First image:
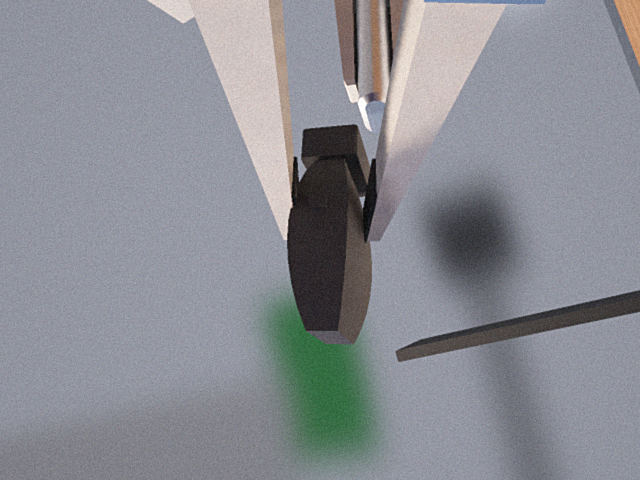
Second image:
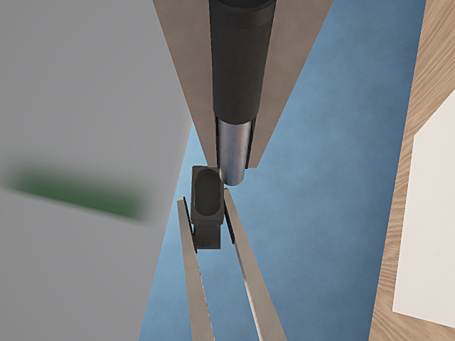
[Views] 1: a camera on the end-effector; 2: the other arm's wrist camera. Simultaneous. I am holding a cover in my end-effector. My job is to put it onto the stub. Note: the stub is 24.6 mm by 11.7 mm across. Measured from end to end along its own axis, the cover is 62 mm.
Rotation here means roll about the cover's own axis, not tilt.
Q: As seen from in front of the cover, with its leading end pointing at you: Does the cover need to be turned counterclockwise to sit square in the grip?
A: yes
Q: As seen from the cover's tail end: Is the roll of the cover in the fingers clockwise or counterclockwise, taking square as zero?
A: counterclockwise
